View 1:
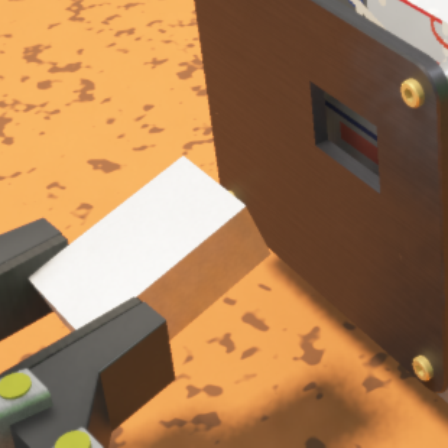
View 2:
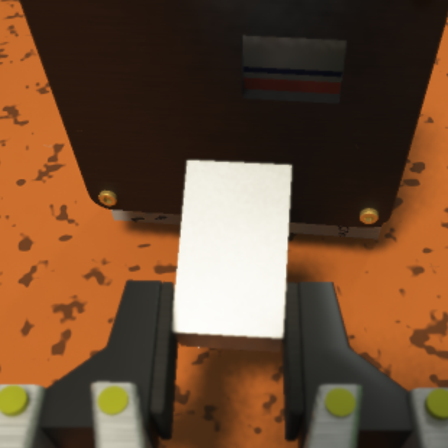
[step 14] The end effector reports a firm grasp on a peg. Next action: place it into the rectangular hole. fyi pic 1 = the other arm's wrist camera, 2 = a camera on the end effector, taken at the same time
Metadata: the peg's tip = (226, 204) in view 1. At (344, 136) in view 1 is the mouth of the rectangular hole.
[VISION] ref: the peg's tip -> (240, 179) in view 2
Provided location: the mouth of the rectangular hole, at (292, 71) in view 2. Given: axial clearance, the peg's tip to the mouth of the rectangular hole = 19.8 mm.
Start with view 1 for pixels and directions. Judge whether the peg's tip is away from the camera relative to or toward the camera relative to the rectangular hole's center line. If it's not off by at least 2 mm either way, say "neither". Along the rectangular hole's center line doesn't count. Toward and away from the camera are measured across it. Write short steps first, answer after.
View 1: tip at (226, 204), rectangular hole at (344, 136)
View 2: tip at (240, 179), rectangular hole at (292, 71)
Let g be the gap along the axis, d the offset away from view 1's camera, and s the offset downward in view 1
s ≈ 2.2 mm
In view 1 it looks 23.1 mm out along the axis: 0.89 g + 0.46 d = 23.1
In view 2 it looks -7.5 mm across the axis (right is positive): -0.74 d + 0.67 s = -7.5
Solving: g = 19.7 mm, d = 12.1 mm
So: Away

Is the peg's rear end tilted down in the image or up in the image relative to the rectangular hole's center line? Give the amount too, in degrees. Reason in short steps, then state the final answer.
Tip at (226, 204)
30 mm back along its center line: (82, 323)
If it were straight, that would be at (61, 281)
The difference has a component of 47.1 px down in the image
At about 6.24 px/mm, that's 47.1 / 6.24 = 7.5 mm
Its rear end leans asin(7.5 / 30) = 14° that way, so its tip points up in the image
So: Down, 14 deg

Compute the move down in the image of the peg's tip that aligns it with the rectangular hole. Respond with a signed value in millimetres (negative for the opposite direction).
-2.2

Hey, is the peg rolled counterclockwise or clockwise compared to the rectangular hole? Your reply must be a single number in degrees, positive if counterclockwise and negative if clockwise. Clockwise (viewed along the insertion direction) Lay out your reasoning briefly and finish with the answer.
Across its tip, its midline runs from (196, 180) to (258, 230)
Matched to the rectangular hole, that would run from (197, 181) to (258, 229)
So it's rolled about 2° clockwise
So: -2

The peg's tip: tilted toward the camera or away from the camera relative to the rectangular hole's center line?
Toward
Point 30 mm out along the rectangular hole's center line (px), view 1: (190, 206)
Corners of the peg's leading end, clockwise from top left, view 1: (183, 156), (245, 205), (271, 254), (210, 203)
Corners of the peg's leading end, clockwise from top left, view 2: (187, 160), (291, 165), (287, 197), (194, 192)
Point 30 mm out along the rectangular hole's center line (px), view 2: (278, 187)
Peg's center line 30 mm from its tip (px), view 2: (229, 332)
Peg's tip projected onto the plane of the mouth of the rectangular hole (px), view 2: (251, 108)
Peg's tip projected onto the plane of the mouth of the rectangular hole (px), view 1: (321, 160)

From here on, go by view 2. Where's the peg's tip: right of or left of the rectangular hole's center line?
Left

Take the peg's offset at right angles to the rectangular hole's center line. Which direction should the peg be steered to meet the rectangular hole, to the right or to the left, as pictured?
It should be steered to the right.

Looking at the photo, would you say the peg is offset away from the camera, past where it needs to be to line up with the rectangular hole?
Yes

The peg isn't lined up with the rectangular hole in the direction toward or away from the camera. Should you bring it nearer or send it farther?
Nearer
